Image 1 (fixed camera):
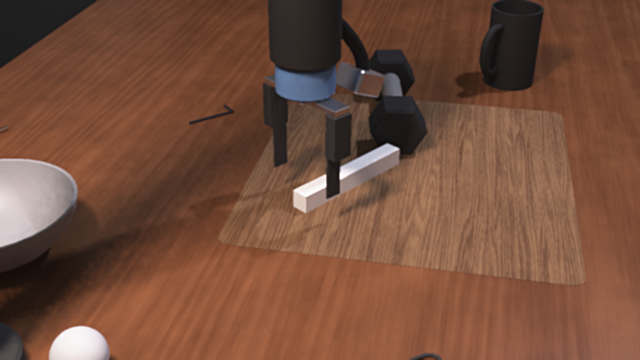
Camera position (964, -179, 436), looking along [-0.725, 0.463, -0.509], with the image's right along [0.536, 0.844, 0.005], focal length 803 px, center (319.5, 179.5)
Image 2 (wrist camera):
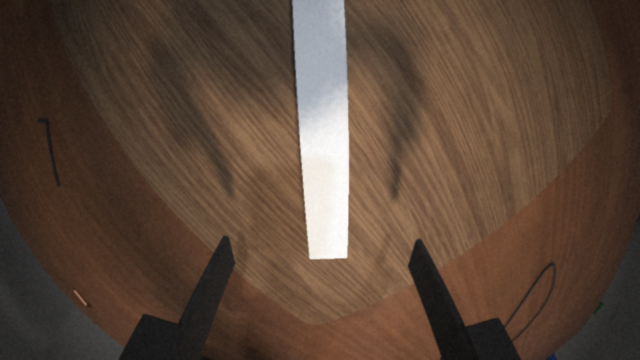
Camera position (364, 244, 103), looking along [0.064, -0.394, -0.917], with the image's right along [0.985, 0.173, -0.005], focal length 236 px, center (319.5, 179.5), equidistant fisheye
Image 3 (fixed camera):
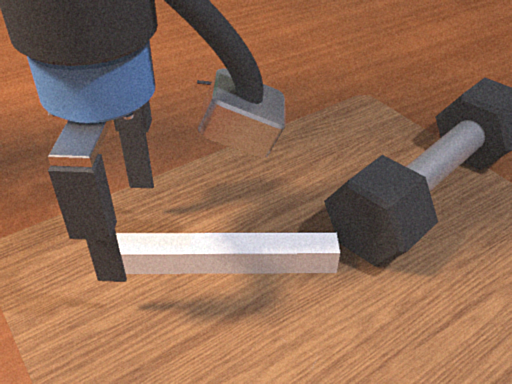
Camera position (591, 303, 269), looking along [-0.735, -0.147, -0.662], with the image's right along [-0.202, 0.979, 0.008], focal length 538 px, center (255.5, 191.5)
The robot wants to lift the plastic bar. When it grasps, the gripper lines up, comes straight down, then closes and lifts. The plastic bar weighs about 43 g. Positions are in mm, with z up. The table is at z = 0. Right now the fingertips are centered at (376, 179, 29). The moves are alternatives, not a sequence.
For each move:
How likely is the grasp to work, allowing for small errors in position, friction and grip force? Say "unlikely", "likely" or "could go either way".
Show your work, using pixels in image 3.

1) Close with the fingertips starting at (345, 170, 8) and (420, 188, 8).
Open fingertips: (136, 218) and (119, 309)
Their height above the table: 8 mm
Way in: clear.
The fingers overlap it by 11 mm from their tips.
Width at the pads: 17 mm
Once gripped, the pads press on it head-on.
Weight: about 43 g
Center of mass: (226, 253), 62 mm horizontally from the middle of where it's gripped
The pads can hold that.
Answer: likely

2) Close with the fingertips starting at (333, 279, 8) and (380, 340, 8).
Open fingertips: (295, 228) and (384, 299)
Their height above the table: 8 mm
Way in: clear.
The fingers overlap it by 11 mm from their tips.
They meet a corner or a slope.
That's too steep for friction to hold.
Answer: unlikely

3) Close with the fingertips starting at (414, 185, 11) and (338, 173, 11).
Open fingertips: (118, 297) and (144, 208)
Their height above the table: 11 mm
Way in: clear.
The fingers overlap it by 8 mm from their tips.
Width at the pads: 17 mm
Once gripped, the pads press on it head-on.
Weight: about 43 g
Center of mass: (226, 253), 60 mm horizontally from the middle of where it's gripped
The pads can hold that.
Answer: likely

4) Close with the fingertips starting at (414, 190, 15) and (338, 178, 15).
Open fingertips: (124, 294) and (150, 205)
Their height above the table: 15 mm
Way in: clear.
The fingers overlap it by 4 mm from their tips.
Width at the pads: 17 mm
Once gripped, the pads press on it head-on.
Weight: about 43 g
Center of mass: (226, 253), 56 mm horizontally from the middle of where it's gripped
The pads can hold that.
Answer: likely

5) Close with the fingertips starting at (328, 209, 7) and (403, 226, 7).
Open fingertips: (198, 209) and (190, 297)
Their height above the table: 7 mm
Way in: clear.
The fingers overlap it by 12 mm from their tips.
Width at the pads: 17 mm
Once gripped, the pads press on it head-on.
Weight: about 43 g
Center of mass: (226, 253), 20 mm horizontally from the middle of where it's gripped
The pads can hold that.
Answer: likely

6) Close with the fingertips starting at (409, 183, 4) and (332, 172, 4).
Open fingertips: (120, 297) and (147, 210)
Their height above the table: 4 mm
Way in: clear.
The fingers overlap it by 15 mm from their tips.
Width at the pads: 17 mm
Once gripped, the pads press on it head-on.
Weight: about 43 g
Center of mass: (226, 253), 61 mm horizontally from the middle of where it's gripped
The pads can hold that.
Answer: likely

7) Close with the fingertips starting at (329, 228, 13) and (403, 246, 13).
Open fingertips: (223, 208) and (221, 298)
Their height above the table: 13 mm
Way in: clear.
The fingers overlap it by 6 mm from their tips.
Width at the pads: 17 mm
Once gripped, the pads press on it head-on.
Weight: about 43 g
Center of mass: (226, 253), 2 mm horizontally from the middle of where it's gripped
The pads can hold that.
Answer: likely
